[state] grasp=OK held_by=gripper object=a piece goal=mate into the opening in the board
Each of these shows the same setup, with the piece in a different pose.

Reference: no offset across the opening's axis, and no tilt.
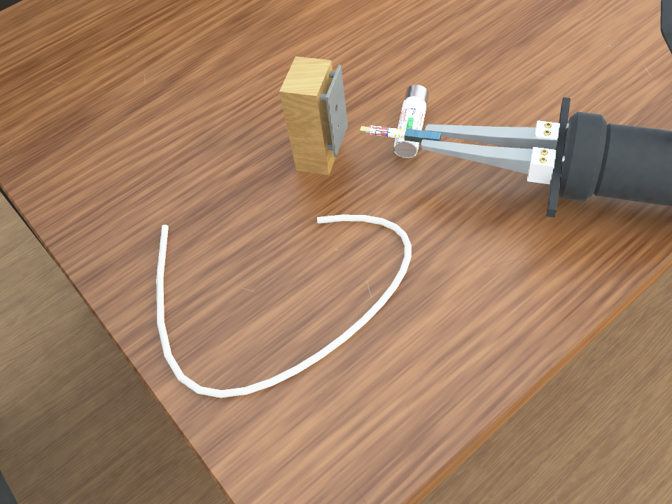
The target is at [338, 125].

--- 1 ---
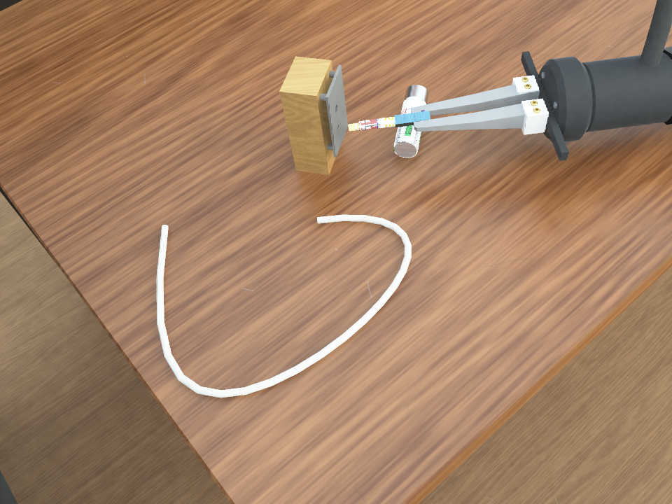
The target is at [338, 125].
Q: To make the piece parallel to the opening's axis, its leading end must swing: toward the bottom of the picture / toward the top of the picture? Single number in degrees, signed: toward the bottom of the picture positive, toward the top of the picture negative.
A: -14.5

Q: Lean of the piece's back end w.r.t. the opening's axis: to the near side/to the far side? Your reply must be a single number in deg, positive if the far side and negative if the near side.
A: 15.2
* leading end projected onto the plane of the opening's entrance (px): [334, 125]
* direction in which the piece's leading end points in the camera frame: [-0.99, 0.12, 0.02]
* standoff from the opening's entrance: 11.5 mm

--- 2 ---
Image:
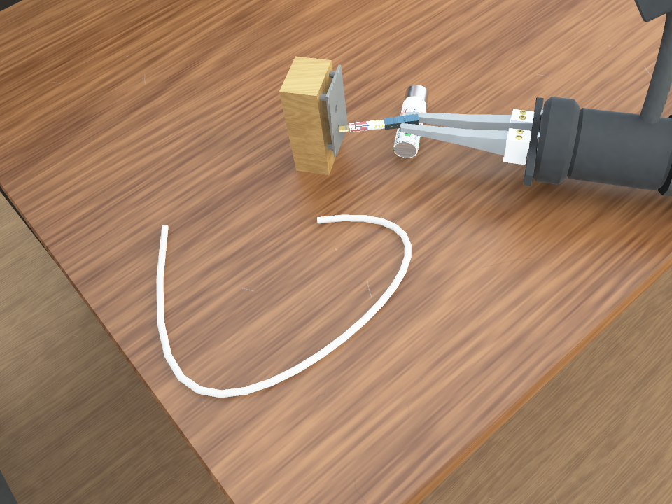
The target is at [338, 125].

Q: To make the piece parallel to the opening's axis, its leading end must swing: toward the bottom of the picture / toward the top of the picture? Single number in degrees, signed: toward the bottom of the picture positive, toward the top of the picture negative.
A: -13.6

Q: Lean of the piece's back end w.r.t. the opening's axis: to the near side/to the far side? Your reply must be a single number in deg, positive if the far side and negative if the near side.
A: 12.9

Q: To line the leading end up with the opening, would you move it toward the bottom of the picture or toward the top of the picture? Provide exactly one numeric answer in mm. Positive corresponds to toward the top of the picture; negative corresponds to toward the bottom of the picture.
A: 2.5
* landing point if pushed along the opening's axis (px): [337, 128]
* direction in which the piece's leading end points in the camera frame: [-0.99, 0.10, 0.05]
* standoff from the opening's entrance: 1.3 mm

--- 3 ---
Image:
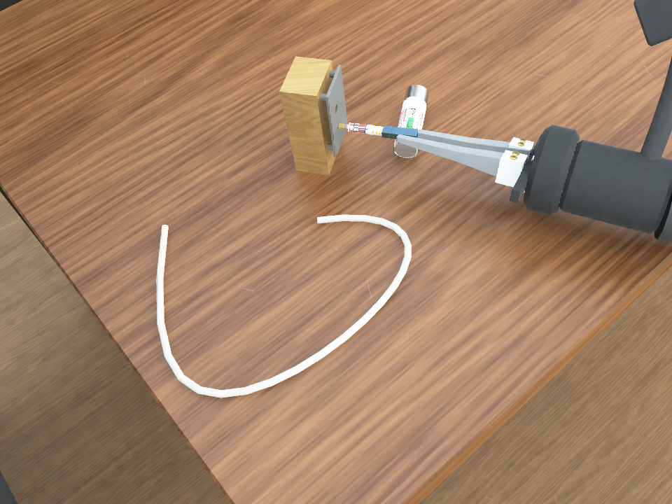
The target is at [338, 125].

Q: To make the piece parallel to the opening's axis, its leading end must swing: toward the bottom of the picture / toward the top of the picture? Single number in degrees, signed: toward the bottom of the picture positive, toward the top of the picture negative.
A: 0.0

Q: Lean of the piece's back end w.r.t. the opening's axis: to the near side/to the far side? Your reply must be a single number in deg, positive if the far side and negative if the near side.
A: 0.0

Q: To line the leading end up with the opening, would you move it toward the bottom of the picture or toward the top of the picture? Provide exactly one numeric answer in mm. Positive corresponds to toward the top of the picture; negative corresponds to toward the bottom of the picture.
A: -0.1
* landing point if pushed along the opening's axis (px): [338, 125]
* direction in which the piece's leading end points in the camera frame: [-0.96, -0.17, 0.23]
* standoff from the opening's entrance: 0.2 mm

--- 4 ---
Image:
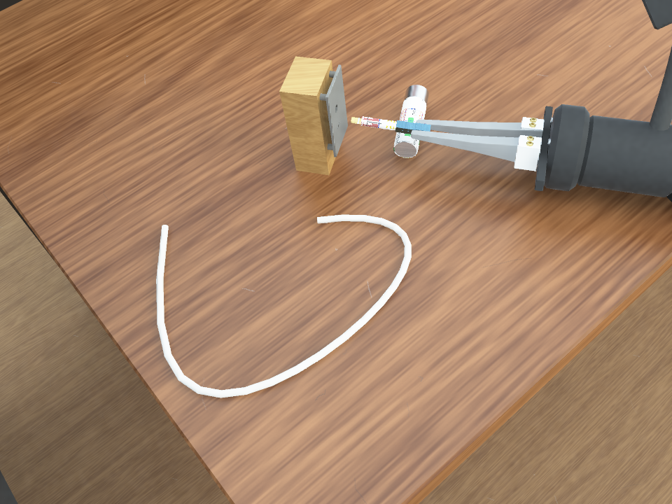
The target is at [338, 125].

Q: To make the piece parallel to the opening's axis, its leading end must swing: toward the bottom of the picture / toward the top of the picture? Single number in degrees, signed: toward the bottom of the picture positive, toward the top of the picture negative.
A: 1.0

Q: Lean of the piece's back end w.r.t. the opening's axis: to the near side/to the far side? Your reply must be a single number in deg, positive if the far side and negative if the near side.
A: 11.1

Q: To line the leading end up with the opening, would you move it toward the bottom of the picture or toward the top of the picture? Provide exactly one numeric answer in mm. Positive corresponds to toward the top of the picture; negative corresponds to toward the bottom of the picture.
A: -6.3
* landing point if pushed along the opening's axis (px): [341, 118]
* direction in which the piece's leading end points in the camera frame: [-0.99, -0.15, 0.04]
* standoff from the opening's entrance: 8.5 mm

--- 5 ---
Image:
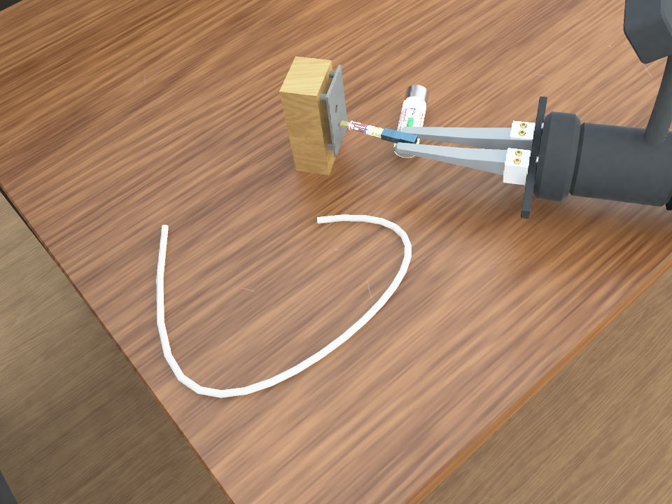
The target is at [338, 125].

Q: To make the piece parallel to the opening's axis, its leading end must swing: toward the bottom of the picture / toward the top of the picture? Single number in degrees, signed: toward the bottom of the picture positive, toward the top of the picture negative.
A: 6.3

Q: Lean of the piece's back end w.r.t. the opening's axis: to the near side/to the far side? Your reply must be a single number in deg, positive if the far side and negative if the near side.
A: -5.9

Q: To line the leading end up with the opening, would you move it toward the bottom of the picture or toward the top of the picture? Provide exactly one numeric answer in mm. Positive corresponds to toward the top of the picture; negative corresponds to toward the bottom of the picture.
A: -2.5
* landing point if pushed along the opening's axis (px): [339, 122]
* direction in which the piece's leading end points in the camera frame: [-0.91, -0.29, 0.30]
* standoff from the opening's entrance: 1.4 mm

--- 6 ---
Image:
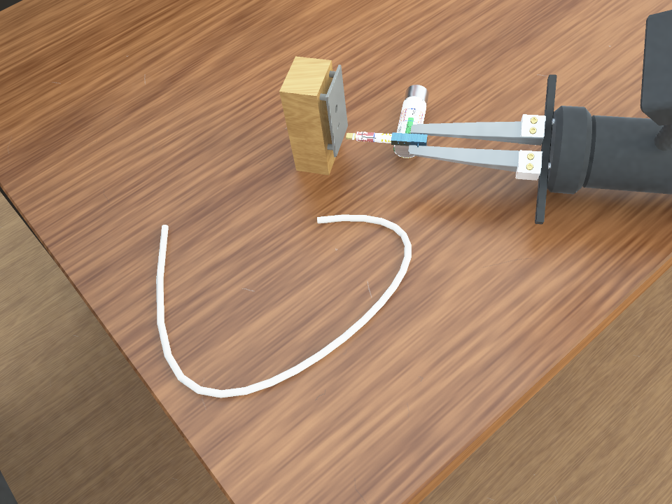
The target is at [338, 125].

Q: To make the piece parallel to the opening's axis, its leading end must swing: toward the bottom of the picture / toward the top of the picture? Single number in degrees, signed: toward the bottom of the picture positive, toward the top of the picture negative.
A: -3.6

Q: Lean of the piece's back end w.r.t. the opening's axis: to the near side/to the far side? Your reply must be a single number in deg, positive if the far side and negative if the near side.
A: 3.1

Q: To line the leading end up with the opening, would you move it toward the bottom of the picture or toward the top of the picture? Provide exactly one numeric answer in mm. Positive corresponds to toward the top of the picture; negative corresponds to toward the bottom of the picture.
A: 6.9
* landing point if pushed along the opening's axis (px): [335, 134]
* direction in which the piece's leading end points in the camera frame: [-0.98, -0.10, 0.19]
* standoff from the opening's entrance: 9.0 mm

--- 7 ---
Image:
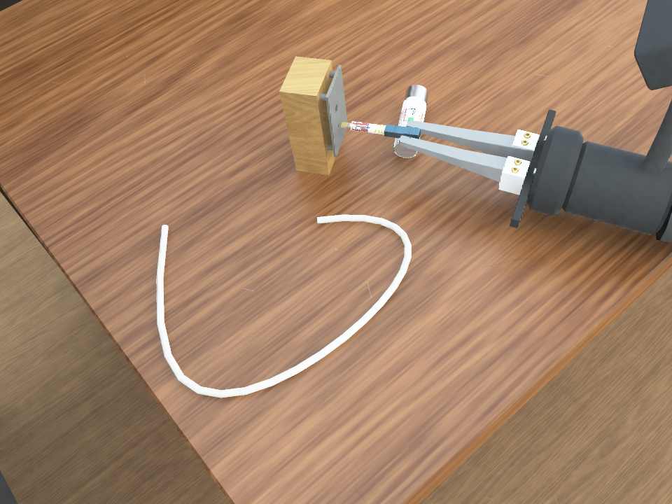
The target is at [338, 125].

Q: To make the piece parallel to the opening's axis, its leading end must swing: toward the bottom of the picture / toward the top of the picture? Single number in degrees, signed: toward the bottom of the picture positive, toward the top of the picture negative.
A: 0.3

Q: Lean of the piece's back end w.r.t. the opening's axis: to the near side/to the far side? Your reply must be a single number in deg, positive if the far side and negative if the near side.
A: -2.6

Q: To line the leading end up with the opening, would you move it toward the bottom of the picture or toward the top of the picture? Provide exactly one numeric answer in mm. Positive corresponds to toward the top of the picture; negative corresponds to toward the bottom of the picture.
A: -1.5
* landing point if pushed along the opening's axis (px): [338, 123]
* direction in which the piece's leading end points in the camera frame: [-0.95, -0.18, 0.27]
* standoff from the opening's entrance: 2.6 mm
